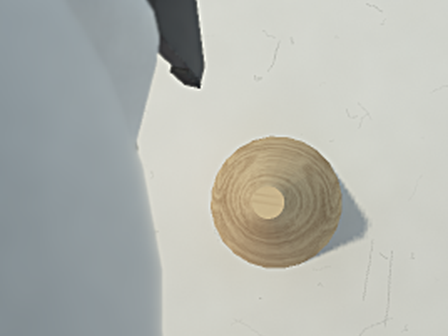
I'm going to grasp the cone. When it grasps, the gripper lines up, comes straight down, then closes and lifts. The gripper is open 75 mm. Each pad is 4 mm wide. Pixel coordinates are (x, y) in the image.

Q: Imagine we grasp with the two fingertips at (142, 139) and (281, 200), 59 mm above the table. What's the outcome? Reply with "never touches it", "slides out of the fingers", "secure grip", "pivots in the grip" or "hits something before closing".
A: hits something before closing
